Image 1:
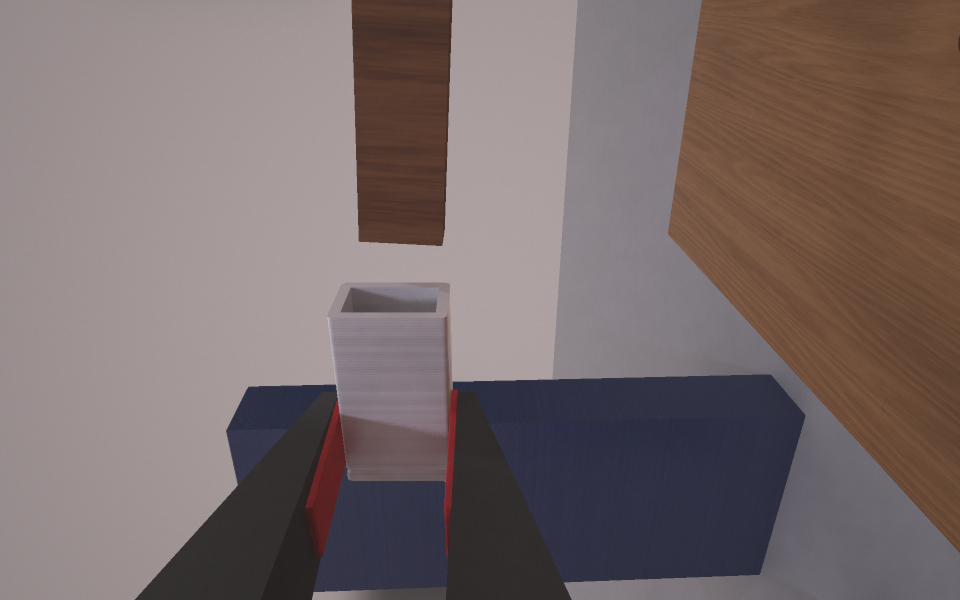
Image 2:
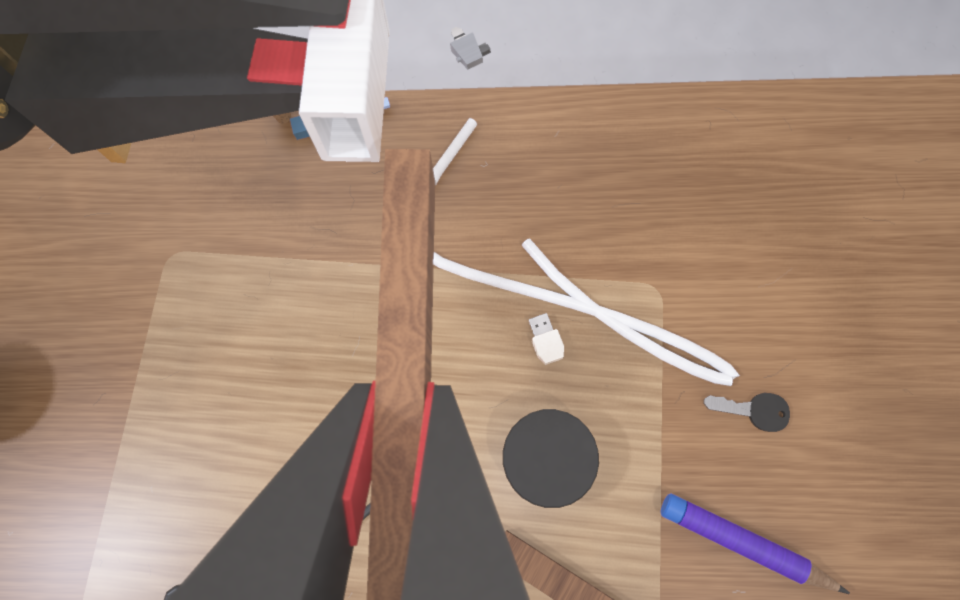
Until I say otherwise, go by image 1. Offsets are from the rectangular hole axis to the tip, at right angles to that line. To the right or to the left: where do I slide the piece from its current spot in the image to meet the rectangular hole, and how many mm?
To the left, 3.1 mm
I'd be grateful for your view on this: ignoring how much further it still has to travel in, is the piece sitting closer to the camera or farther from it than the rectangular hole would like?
farther
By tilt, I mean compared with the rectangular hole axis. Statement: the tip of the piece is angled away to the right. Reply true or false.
false
